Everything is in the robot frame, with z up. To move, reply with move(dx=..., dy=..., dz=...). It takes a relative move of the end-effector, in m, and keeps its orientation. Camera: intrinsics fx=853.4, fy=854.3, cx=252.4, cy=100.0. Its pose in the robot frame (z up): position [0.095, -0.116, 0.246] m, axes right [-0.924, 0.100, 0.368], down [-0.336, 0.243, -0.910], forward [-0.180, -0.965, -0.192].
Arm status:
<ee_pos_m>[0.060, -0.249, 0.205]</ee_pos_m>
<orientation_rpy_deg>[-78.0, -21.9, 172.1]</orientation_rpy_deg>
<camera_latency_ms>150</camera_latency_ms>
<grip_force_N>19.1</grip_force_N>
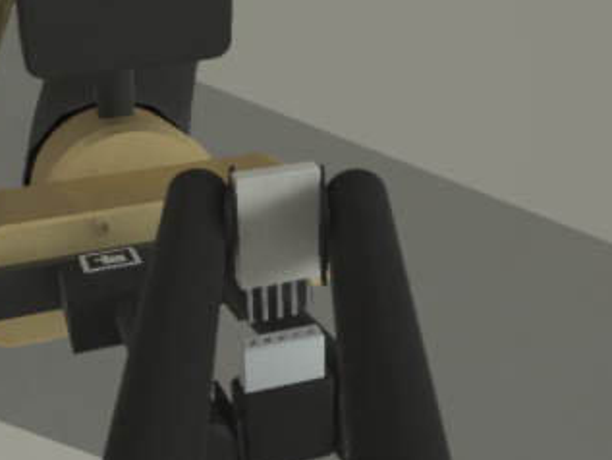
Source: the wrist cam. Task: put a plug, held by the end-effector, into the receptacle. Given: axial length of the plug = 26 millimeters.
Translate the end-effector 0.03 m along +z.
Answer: move(dx=0.000, dy=0.000, dz=0.030)
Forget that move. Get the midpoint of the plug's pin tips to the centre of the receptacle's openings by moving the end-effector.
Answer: move(dx=-0.002, dy=0.000, dz=-0.003)
